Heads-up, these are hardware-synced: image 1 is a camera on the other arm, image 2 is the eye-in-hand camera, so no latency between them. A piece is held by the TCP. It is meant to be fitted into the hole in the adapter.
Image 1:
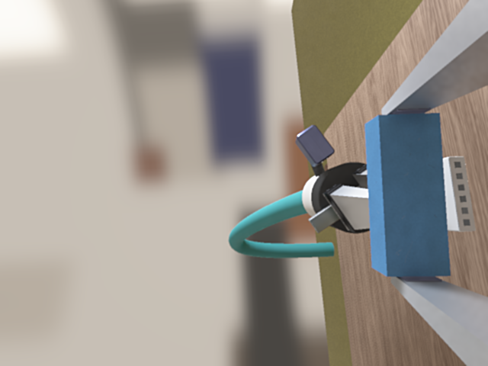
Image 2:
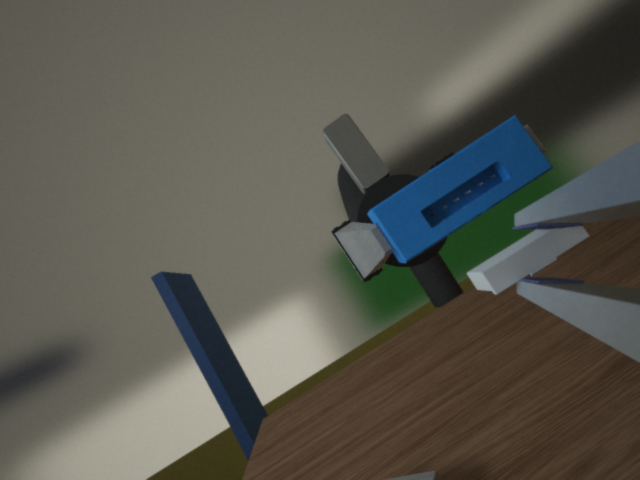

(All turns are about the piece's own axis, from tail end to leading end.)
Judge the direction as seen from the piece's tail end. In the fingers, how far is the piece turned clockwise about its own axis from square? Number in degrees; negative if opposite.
-31
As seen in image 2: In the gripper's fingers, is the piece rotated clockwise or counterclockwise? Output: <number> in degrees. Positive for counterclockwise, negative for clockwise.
31
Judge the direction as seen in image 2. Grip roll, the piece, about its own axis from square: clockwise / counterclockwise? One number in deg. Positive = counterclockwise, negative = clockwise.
31
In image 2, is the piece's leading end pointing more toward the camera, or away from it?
away
